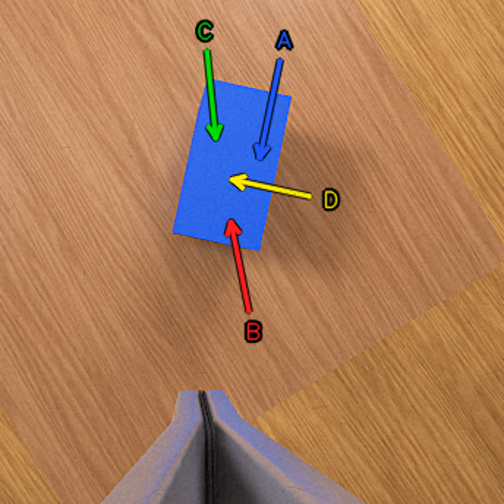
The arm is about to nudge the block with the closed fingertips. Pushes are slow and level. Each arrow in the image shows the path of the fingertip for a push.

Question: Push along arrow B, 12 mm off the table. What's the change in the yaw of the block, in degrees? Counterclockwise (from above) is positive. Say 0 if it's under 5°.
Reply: 0
